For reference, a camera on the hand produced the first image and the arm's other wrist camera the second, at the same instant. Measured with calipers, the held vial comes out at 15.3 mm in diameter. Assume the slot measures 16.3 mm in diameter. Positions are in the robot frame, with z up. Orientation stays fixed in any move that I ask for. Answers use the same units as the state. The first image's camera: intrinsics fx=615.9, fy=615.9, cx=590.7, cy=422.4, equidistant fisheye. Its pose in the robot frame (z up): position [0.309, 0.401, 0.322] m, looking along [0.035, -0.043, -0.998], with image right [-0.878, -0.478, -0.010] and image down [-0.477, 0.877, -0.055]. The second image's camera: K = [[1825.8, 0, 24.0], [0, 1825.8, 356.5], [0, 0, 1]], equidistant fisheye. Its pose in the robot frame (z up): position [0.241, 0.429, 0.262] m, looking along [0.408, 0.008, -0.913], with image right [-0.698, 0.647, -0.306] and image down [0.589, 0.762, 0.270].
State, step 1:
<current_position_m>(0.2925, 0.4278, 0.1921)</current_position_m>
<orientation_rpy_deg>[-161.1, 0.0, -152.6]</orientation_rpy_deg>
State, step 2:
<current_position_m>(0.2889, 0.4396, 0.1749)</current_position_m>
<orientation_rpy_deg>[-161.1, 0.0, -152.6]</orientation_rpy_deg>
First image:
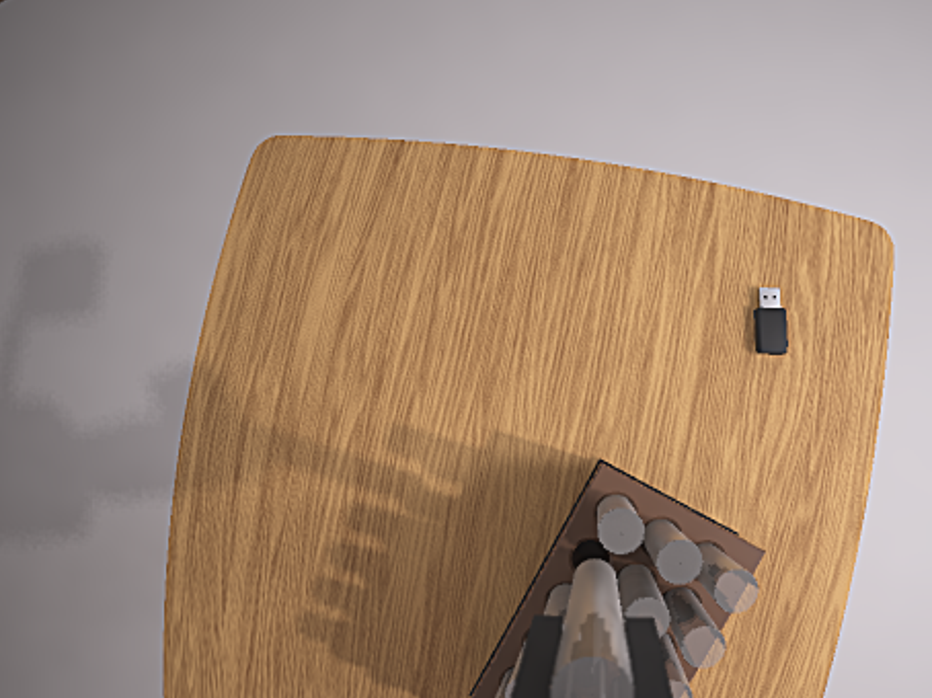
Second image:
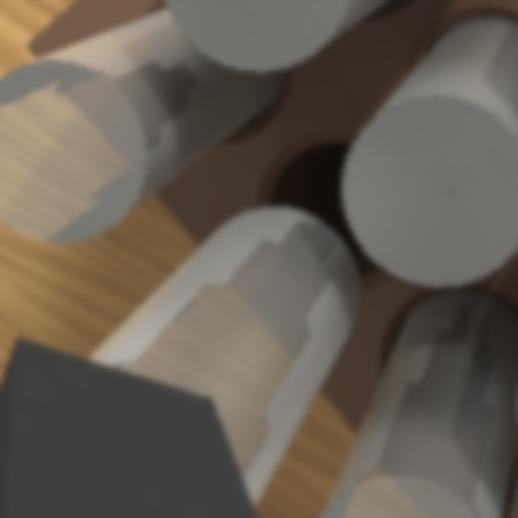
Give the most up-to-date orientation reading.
[-161.1, 0.0, -152.6]

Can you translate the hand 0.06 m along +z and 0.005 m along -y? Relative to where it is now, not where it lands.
(0.0000, -0.0050, 0.0600)

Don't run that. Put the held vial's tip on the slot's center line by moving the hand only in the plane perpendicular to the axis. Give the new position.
(0.2906, 0.4404, 0.1749)
